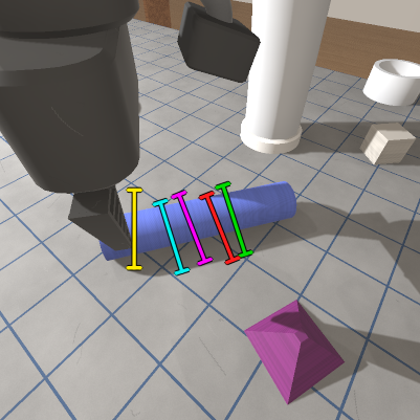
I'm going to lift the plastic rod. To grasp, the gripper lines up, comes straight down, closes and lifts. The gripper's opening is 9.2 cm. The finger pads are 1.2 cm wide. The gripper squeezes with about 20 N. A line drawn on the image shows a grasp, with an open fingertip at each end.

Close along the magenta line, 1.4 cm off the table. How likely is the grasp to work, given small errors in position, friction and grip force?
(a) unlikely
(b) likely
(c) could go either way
b
